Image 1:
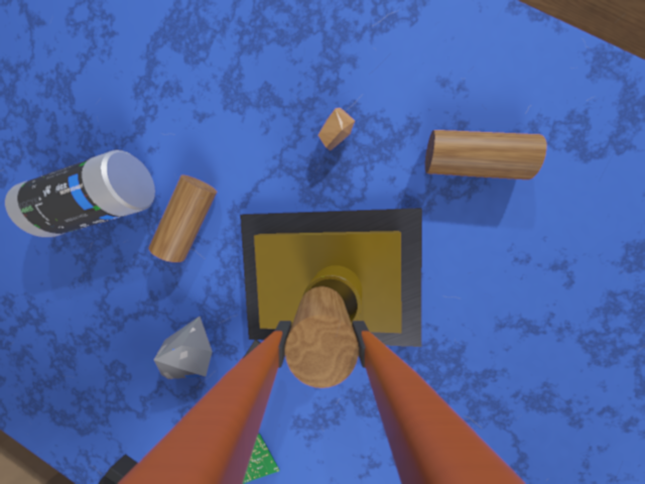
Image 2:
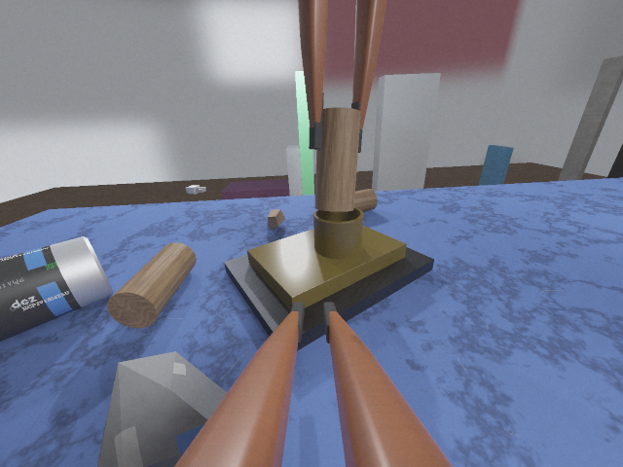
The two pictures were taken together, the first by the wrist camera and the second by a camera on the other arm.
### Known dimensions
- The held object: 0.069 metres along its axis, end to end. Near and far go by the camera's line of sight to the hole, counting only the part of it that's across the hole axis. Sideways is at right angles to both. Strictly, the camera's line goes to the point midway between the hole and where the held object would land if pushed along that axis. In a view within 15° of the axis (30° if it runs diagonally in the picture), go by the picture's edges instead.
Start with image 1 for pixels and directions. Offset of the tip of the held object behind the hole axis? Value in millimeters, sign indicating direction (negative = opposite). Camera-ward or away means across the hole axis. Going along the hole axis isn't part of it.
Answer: 3.7
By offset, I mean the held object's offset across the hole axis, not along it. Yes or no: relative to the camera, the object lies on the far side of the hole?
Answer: Yes
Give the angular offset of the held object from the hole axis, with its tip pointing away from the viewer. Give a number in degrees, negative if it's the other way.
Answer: 10
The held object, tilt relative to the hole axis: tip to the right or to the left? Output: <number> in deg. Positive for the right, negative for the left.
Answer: -6
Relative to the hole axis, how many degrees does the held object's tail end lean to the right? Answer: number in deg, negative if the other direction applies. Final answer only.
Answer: 6
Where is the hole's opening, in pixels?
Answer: (331, 304)
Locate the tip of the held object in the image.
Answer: (321, 310)
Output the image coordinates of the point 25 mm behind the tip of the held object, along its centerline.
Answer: (321, 321)
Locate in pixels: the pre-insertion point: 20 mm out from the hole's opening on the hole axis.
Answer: (326, 316)
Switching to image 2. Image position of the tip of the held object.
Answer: (334, 208)
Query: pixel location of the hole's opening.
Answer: (338, 213)
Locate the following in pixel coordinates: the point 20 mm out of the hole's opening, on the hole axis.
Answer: (338, 188)
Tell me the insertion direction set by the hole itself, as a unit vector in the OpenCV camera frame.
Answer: [0.04, 0.91, 0.42]
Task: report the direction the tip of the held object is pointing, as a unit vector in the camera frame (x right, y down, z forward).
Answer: [-0.03, 0.97, 0.24]
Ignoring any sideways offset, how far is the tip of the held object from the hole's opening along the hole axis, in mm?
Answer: 5.7 mm
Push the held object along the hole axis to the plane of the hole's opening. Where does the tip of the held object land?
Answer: (334, 215)
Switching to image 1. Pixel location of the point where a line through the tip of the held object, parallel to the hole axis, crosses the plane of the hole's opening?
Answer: (323, 307)
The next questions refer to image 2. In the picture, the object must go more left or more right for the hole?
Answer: More right
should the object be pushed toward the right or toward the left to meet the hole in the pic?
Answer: toward the right
